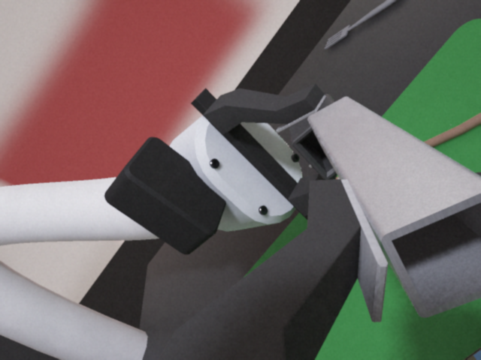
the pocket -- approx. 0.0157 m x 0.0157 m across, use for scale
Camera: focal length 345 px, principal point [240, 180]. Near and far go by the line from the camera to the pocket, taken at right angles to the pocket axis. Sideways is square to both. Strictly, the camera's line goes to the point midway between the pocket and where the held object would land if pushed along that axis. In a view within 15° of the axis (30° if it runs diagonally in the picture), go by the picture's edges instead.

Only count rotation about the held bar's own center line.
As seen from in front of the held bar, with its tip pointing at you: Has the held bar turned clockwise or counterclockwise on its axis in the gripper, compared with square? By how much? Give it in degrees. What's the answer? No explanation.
26° clockwise
